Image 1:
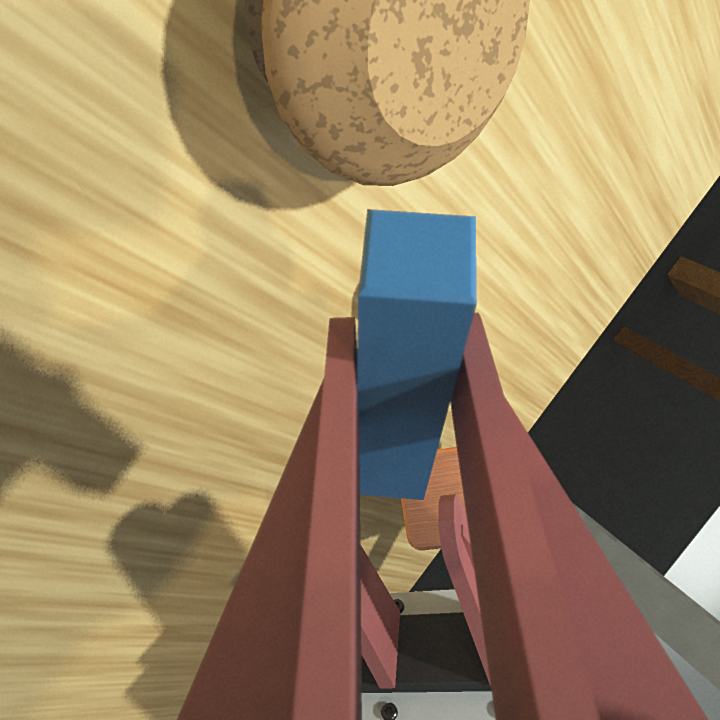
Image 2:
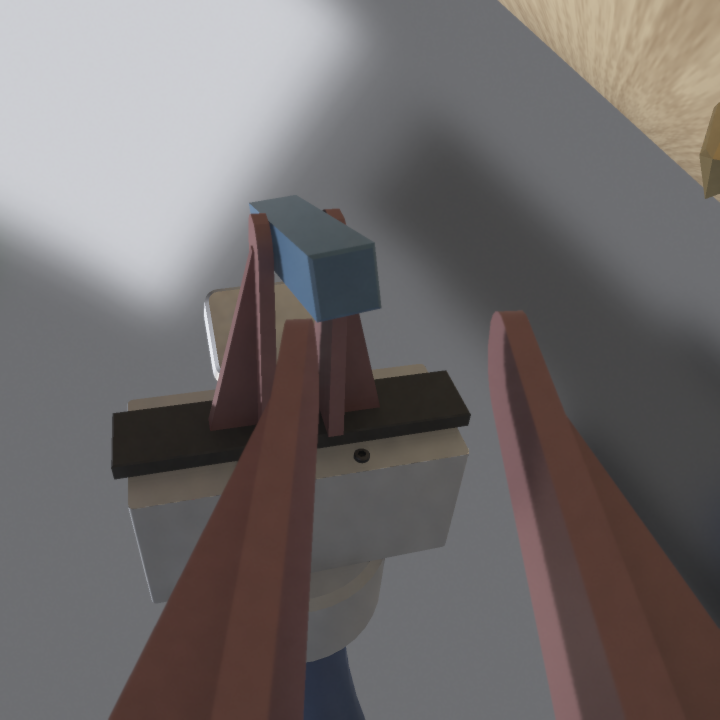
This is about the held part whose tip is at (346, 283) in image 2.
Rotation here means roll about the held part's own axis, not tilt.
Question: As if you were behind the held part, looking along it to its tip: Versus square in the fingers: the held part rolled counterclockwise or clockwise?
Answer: clockwise
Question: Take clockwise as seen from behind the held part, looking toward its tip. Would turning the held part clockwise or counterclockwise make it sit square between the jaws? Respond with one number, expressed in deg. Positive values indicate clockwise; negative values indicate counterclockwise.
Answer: -6
